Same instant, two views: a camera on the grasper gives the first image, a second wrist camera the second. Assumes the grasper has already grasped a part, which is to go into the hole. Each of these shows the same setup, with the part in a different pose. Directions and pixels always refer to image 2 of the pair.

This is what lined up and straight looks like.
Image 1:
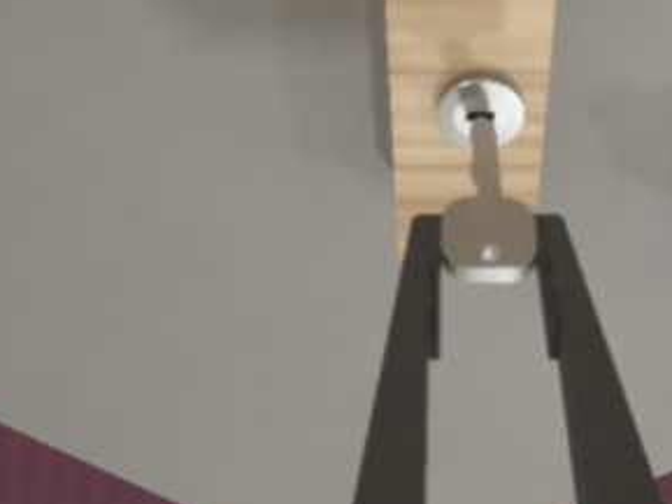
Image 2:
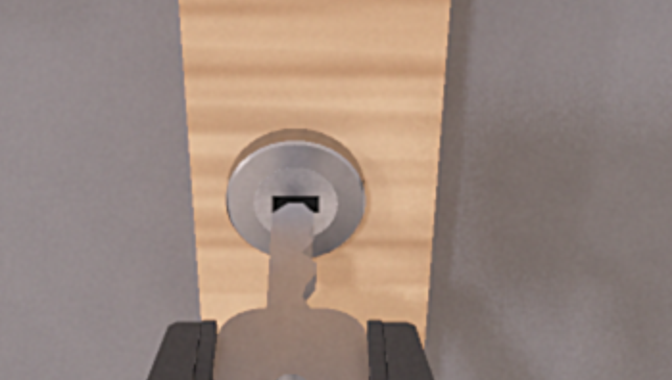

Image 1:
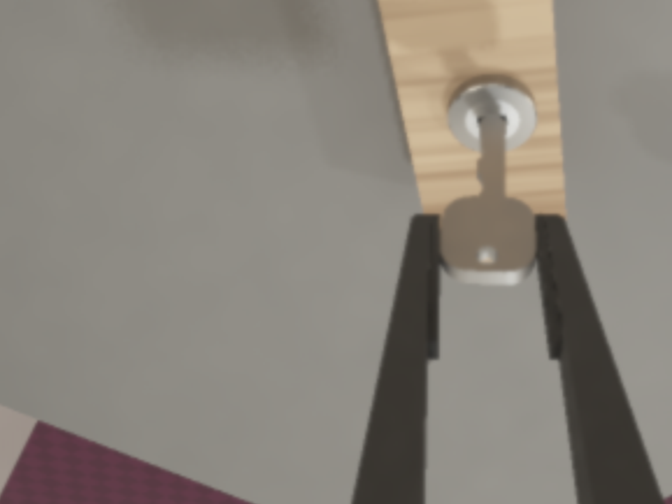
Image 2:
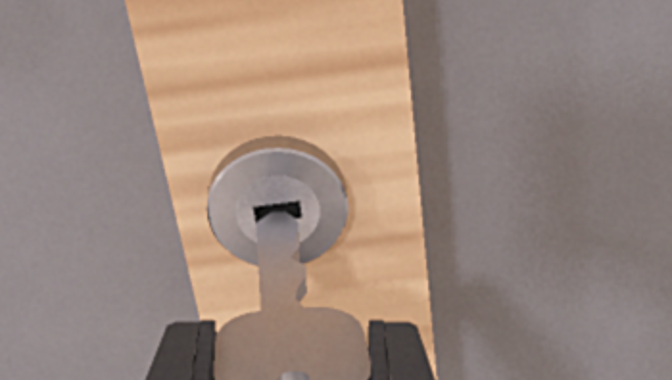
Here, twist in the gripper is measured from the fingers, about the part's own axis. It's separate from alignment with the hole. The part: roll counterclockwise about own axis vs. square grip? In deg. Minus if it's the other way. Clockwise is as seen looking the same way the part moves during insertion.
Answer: 2
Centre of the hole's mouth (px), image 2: (277, 212)

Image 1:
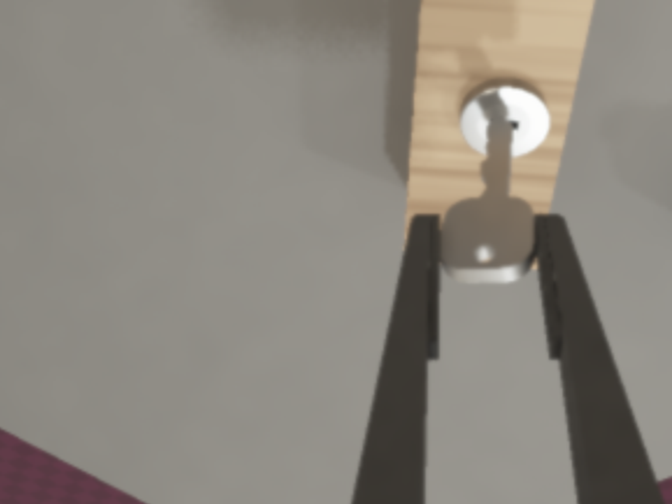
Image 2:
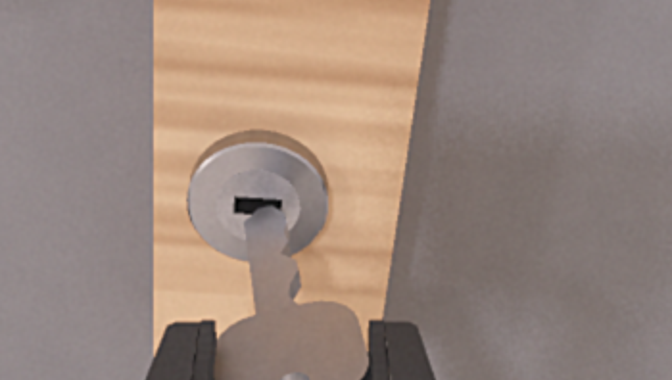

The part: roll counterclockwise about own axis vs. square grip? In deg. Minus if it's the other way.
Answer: 11
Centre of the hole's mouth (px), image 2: (257, 206)

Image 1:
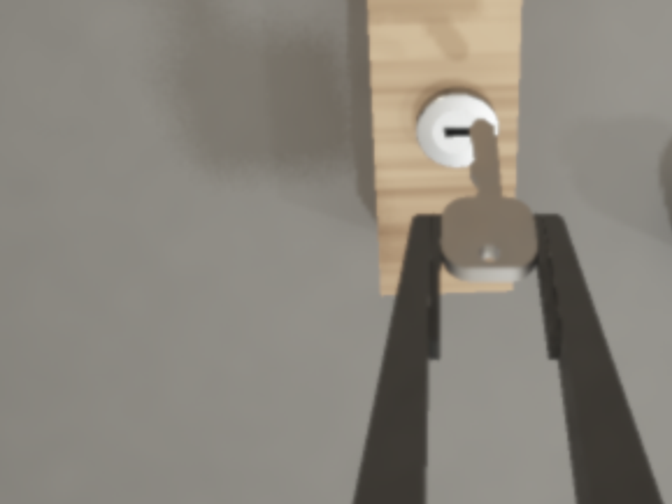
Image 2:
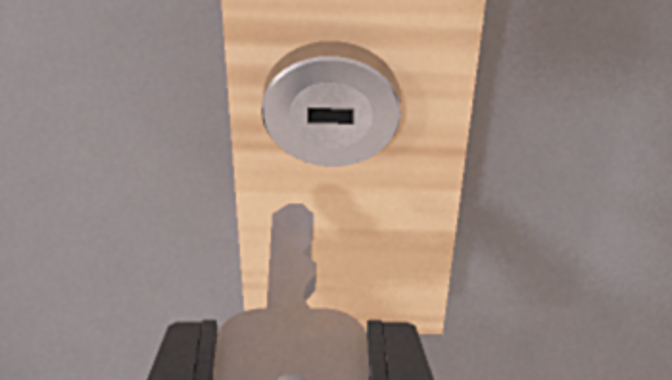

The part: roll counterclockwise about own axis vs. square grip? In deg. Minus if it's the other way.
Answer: 0
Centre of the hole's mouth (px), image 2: (330, 115)
